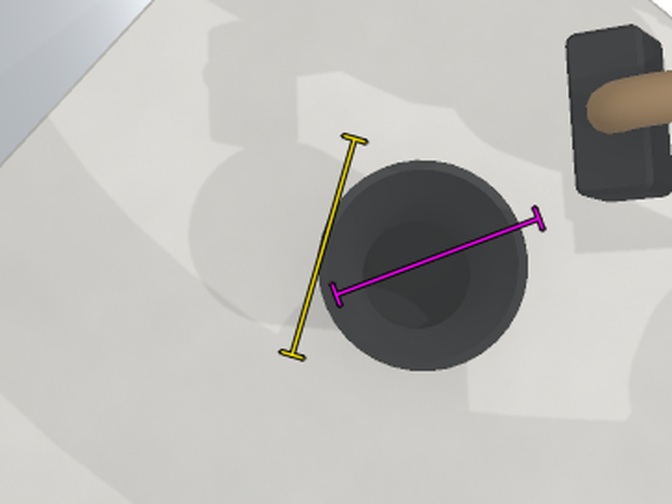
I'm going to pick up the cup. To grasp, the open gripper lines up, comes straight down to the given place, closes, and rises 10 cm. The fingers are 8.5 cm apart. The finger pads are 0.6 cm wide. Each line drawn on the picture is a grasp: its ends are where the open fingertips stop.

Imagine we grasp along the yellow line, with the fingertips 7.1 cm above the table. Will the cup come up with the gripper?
No
